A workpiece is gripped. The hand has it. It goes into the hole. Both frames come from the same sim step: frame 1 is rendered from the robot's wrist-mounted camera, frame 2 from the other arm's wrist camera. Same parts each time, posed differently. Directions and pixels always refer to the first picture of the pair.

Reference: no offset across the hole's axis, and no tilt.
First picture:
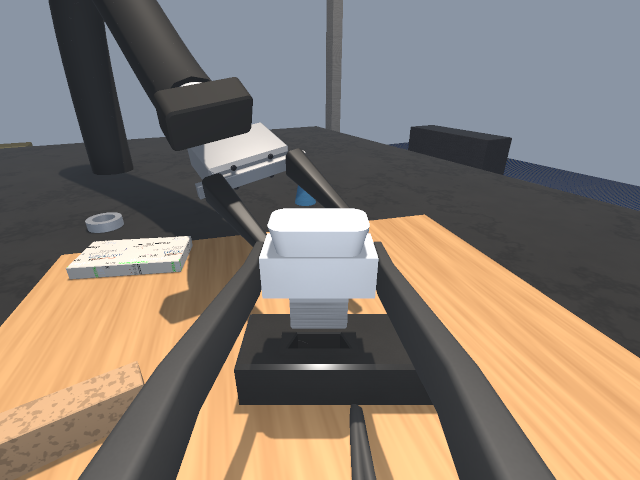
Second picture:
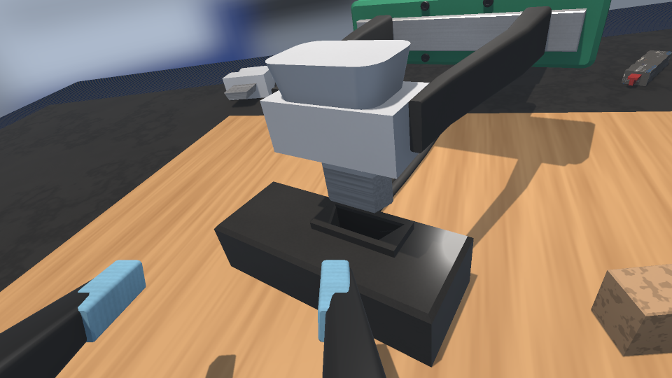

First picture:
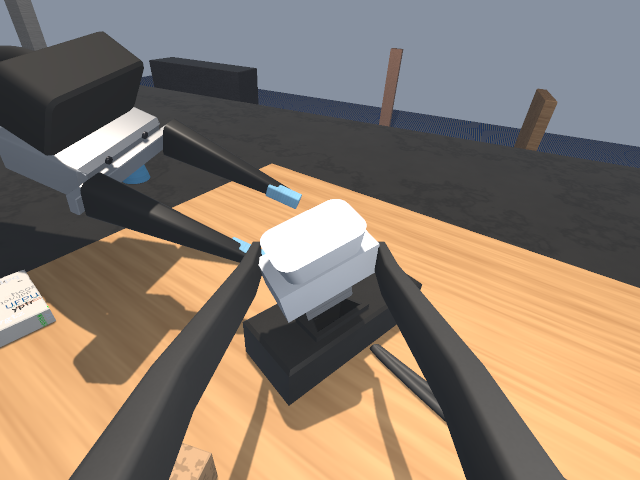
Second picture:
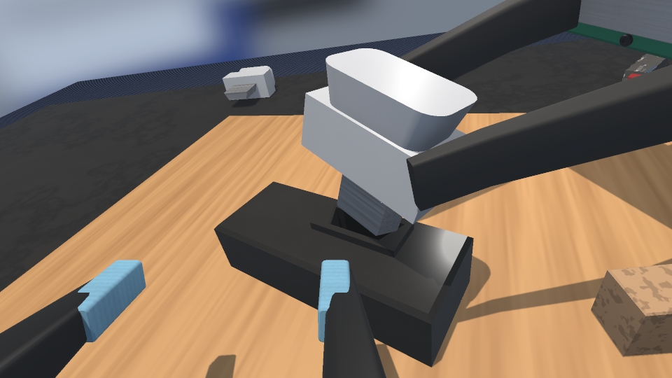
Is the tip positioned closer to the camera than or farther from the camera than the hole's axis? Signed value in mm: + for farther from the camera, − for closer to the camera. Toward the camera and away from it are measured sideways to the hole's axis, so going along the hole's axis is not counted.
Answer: -1
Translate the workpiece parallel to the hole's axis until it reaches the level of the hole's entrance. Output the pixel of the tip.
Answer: (326, 310)

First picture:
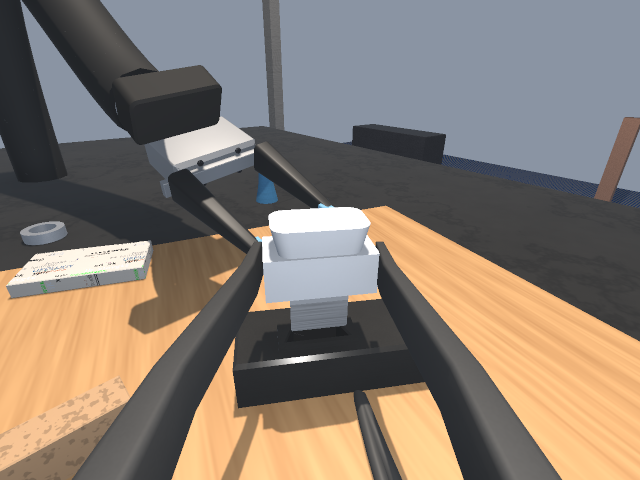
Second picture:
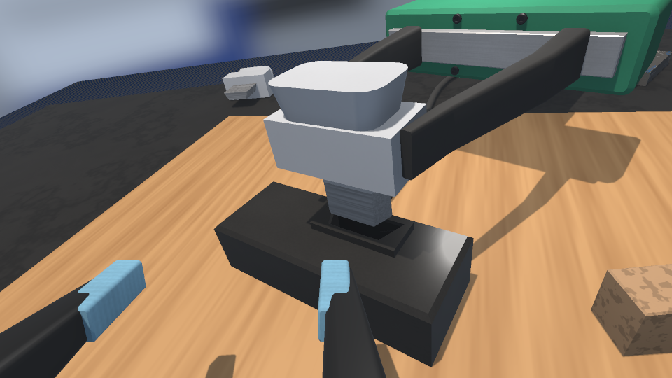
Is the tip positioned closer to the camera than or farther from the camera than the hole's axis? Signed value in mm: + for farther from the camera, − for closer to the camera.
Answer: 0
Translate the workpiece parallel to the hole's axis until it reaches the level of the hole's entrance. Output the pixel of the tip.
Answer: (318, 329)

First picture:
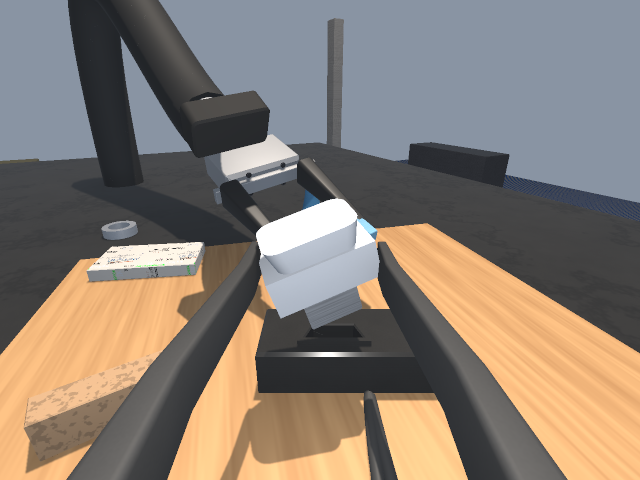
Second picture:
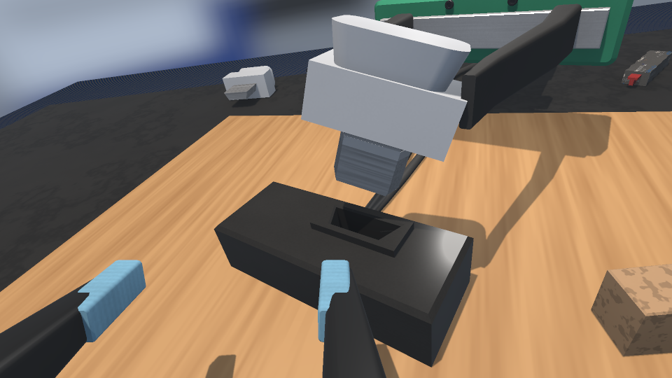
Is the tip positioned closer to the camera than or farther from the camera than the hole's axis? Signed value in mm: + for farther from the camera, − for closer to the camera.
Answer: -6
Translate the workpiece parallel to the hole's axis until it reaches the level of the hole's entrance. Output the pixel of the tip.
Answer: (334, 337)

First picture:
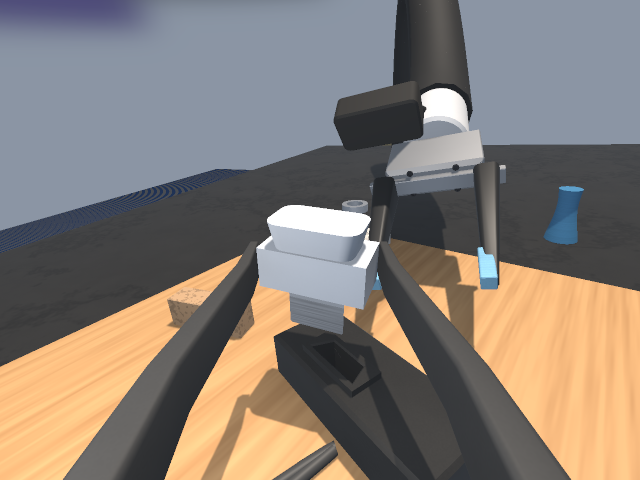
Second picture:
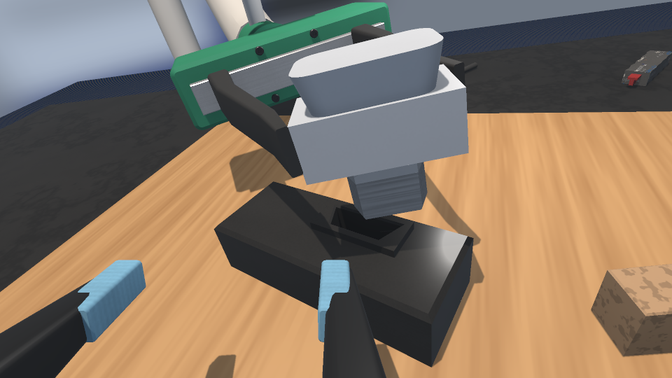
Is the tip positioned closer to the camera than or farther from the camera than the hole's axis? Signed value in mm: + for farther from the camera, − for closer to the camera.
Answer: +13
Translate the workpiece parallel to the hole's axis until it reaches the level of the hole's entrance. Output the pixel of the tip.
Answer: (320, 341)
